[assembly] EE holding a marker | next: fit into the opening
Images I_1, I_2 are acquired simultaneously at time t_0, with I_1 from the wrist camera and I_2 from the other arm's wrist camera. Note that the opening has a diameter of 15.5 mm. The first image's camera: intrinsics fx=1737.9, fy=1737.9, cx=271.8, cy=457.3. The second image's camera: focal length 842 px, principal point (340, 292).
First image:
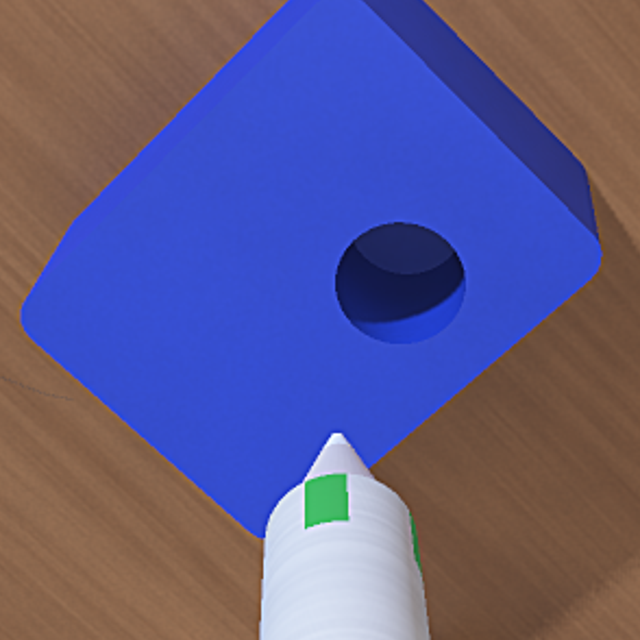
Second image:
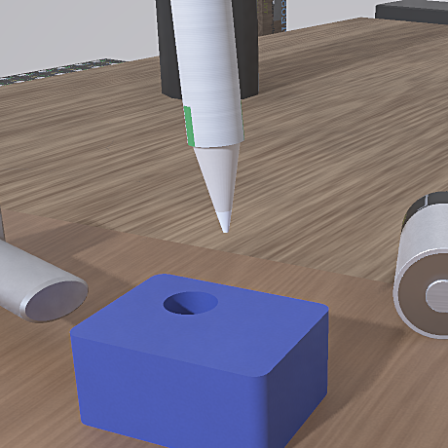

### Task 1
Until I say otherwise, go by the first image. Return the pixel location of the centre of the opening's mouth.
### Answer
(400, 284)
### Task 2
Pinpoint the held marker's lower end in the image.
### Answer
(337, 438)
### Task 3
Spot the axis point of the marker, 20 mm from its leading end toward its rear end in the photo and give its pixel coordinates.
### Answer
(340, 520)
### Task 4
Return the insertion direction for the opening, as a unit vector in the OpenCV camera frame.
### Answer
[0.10, -0.46, 0.88]
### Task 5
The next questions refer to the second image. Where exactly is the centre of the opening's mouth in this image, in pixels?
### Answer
(190, 302)
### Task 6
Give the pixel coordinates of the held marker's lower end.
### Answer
(226, 231)
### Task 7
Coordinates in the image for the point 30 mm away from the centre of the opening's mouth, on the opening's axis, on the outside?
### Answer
(185, 202)
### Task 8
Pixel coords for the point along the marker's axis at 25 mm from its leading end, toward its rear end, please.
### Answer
(216, 140)
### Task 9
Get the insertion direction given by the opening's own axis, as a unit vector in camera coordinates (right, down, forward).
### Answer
[-0.02, 0.91, 0.42]
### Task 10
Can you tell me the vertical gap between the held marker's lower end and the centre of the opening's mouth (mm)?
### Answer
22.5 mm
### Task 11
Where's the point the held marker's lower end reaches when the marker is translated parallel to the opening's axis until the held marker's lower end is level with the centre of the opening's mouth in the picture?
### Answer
(228, 306)
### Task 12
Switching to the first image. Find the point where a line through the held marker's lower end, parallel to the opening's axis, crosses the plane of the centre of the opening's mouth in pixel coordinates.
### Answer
(350, 356)
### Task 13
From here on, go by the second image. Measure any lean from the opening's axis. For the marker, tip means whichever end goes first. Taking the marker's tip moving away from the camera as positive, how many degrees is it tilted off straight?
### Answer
-4.0°
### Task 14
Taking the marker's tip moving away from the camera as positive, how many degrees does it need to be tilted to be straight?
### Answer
4.0°
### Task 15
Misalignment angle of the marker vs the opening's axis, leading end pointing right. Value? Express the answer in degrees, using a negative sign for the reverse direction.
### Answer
3.8
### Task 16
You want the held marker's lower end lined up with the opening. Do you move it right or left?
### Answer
Left
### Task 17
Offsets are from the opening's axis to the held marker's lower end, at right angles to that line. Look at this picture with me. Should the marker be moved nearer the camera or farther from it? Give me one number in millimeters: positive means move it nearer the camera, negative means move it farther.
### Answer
-3.4 mm
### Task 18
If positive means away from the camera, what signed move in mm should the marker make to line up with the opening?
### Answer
+3.4 mm
